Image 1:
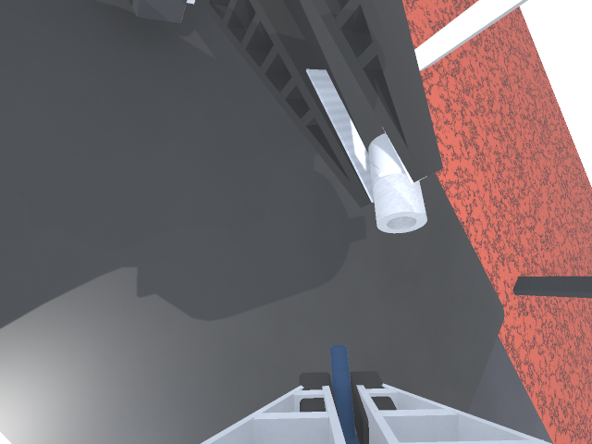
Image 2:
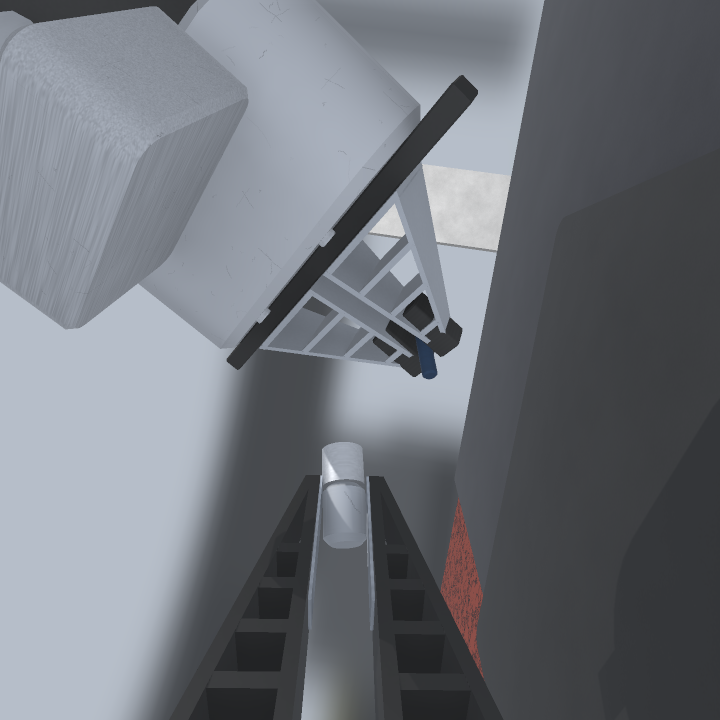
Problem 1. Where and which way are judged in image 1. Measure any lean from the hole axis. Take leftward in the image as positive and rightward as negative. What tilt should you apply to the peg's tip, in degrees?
-3°
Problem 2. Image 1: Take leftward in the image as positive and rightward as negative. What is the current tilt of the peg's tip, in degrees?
3°
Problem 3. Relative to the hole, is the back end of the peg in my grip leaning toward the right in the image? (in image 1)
Yes
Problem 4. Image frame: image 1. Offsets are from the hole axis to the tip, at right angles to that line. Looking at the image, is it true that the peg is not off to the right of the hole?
Yes
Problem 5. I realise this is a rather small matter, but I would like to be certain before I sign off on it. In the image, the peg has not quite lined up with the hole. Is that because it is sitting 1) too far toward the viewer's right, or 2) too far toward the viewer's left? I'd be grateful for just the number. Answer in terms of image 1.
2
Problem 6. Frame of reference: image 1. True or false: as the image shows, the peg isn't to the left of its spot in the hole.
False
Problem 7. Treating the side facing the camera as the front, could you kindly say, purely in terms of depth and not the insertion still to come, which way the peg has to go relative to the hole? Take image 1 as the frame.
Toward the front
